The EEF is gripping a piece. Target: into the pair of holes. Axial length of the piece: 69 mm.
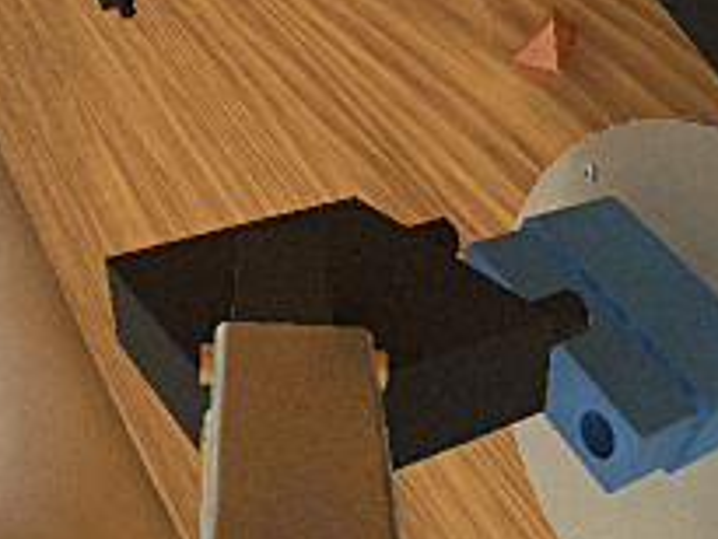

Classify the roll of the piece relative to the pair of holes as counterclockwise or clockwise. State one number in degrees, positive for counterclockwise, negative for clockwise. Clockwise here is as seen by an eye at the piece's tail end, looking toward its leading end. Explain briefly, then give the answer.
Across its leading end, its midline runs from [506, 292] to [508, 251]
Matched to the pair of holes, that would run from [502, 288] to [512, 255]
So it's rolled about 19° counterclockwise
Answer: 19

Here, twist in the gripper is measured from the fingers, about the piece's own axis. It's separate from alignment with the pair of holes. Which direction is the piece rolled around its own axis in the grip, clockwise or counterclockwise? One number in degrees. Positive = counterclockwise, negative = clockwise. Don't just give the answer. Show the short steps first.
Across its leading end, its midline runs from [506, 292] to [508, 251]
Square in the fingers, that would run from [502, 288] to [512, 254]
So it's rolled about 16° counterclockwise
Answer: 16
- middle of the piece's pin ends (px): [507, 272]
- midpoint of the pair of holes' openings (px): [537, 364]
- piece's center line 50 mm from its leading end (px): [272, 343]
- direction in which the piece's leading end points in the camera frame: [0.88, -0.25, 0.40]
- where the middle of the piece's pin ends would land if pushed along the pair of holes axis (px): [516, 269]
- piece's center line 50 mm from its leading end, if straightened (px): [272, 343]
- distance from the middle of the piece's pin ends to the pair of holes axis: 19.0 mm
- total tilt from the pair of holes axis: 0°
